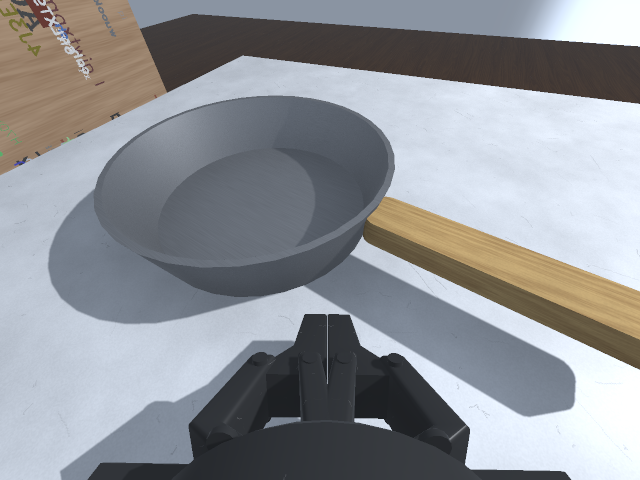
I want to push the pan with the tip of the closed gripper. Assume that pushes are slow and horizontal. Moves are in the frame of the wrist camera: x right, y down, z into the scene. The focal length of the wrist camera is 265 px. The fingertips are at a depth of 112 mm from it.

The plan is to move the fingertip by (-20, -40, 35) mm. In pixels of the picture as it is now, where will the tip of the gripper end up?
(288, 236)

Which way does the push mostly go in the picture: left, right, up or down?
up

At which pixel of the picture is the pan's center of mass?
(270, 194)

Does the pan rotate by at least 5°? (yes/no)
no

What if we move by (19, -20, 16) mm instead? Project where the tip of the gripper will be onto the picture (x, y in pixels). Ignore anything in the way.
(366, 277)

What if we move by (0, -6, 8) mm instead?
(326, 310)

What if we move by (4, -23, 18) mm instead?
(333, 270)
